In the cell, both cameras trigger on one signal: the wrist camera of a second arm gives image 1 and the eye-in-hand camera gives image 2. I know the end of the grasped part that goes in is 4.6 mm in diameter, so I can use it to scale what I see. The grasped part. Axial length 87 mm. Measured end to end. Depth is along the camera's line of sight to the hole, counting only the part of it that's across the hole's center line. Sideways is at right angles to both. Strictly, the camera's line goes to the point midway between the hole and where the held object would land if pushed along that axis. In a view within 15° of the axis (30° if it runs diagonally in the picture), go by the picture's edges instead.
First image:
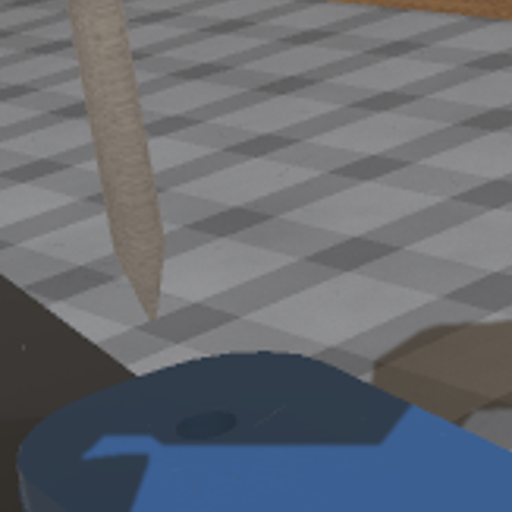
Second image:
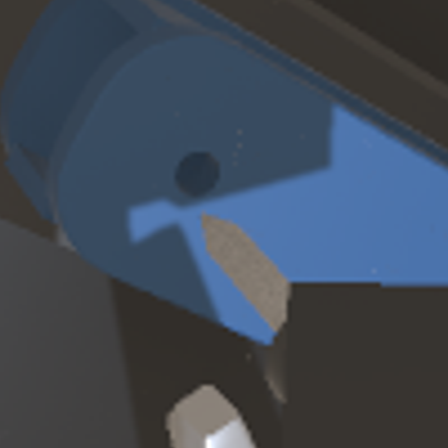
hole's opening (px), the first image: [206, 425]
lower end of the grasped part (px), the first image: [153, 319]
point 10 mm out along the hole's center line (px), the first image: [188, 321]
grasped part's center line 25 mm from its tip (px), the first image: [102, 44]
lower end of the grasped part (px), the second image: [203, 215]
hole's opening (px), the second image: [197, 174]
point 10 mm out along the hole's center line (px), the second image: [228, 207]
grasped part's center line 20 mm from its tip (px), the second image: [271, 294]
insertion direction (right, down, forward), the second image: [-0.41, -0.53, 0.74]
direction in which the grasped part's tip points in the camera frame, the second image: [-0.41, -0.54, 0.74]
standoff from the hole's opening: 10.3 mm
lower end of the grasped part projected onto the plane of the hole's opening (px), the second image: [171, 180]
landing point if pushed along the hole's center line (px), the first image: [172, 425]

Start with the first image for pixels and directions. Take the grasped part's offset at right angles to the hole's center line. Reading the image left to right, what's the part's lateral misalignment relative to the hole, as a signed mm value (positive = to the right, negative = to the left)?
-3.0 mm
